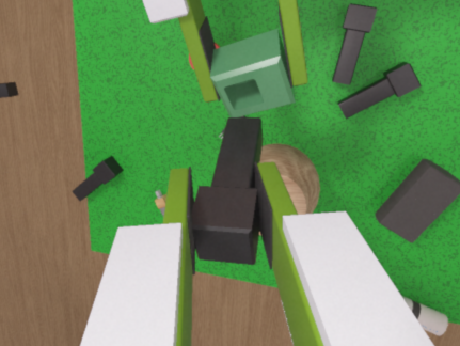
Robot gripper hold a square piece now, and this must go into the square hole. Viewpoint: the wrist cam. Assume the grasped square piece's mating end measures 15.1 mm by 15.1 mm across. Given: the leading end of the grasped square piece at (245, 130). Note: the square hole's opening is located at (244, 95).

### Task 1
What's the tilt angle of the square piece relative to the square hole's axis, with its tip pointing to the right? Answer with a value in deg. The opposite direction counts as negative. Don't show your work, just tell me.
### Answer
7
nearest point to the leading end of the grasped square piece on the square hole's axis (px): (243, 127)
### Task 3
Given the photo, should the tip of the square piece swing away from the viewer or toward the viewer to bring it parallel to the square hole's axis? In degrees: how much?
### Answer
4 degrees toward
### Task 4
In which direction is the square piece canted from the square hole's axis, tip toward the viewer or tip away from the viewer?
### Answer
away
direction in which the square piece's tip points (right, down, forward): [0.19, -0.71, 0.68]
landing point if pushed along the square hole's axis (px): (245, 98)
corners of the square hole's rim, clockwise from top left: (223, 87), (254, 78), (264, 102), (234, 110)
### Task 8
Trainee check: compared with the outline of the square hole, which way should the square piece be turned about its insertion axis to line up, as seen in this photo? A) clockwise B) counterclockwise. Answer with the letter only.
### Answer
B
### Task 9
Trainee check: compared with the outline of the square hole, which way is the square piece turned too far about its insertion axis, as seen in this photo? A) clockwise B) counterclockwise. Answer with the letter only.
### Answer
A
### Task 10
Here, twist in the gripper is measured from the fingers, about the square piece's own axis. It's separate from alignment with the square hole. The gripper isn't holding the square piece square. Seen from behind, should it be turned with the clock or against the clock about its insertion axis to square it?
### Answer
It should be turned with the clock.
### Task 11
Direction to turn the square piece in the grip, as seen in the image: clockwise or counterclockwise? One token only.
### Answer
clockwise
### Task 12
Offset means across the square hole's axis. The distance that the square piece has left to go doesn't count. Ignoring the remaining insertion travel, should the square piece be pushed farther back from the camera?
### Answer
No.
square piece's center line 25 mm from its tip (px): (237, 170)
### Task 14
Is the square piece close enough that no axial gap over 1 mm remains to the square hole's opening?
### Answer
no
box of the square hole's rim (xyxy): [223, 78, 264, 110]
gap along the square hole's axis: 22.1 mm
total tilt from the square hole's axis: 8 degrees
